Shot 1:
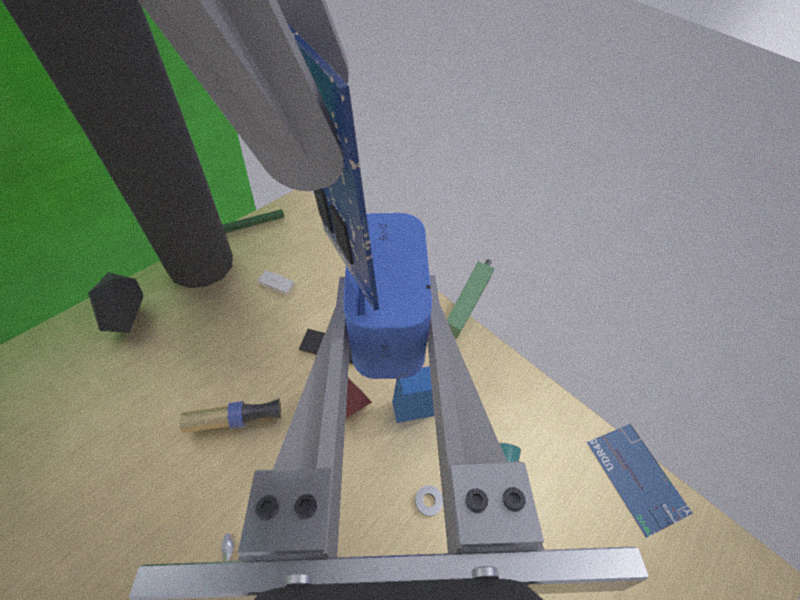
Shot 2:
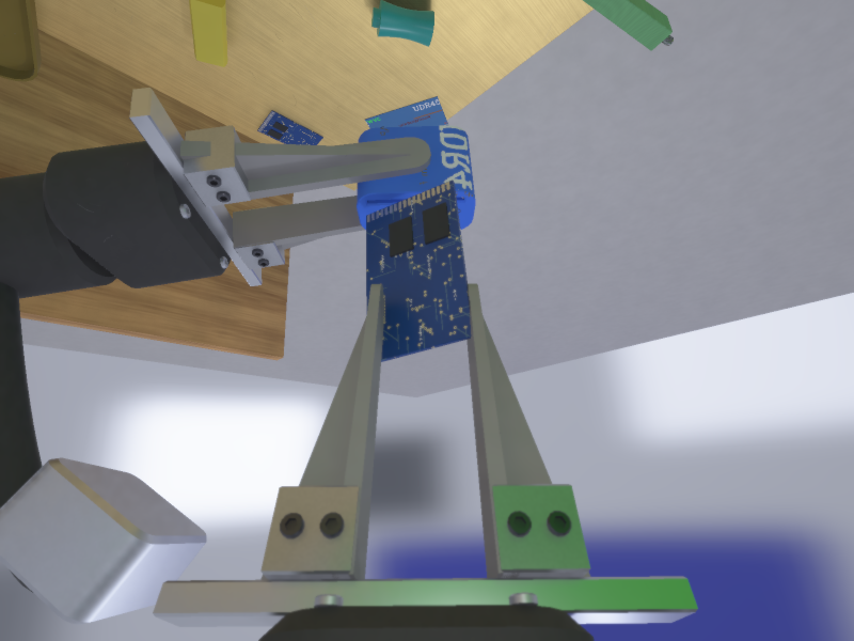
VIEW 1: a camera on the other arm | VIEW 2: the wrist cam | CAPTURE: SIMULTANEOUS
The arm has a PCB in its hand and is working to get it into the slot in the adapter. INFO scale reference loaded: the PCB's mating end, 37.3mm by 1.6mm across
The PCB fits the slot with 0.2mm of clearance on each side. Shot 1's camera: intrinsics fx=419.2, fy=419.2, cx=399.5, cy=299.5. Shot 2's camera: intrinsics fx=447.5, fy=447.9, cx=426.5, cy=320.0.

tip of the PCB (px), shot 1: (349, 267)
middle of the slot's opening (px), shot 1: (362, 264)
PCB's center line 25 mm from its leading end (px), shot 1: (336, 203)
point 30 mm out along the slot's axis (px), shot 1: (355, 188)
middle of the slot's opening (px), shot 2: (415, 201)
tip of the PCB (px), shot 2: (408, 199)
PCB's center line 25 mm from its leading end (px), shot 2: (412, 252)
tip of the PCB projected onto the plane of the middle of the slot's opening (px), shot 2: (408, 195)
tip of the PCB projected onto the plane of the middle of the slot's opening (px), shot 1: (350, 271)

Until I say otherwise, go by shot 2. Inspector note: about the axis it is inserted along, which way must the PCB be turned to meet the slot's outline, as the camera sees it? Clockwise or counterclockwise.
clockwise

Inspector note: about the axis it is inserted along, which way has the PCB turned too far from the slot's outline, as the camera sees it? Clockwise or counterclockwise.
counterclockwise

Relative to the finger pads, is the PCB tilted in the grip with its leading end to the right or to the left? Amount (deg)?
3° left

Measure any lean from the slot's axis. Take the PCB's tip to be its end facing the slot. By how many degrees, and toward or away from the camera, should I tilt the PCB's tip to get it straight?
3 degrees, toward the camera.

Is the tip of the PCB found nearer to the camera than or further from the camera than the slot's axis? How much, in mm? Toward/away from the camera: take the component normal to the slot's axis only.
3.7 mm nearer

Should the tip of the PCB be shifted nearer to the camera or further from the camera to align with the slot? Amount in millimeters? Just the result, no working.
3.7 mm further

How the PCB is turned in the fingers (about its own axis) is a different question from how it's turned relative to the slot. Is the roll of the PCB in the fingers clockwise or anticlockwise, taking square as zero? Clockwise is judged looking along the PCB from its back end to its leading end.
anticlockwise

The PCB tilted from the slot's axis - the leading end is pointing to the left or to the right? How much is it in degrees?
1° left

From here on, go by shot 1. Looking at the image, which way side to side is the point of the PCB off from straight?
Right

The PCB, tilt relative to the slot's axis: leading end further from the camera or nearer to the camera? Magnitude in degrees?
2° nearer

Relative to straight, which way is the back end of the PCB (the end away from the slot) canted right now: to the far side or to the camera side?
Far side
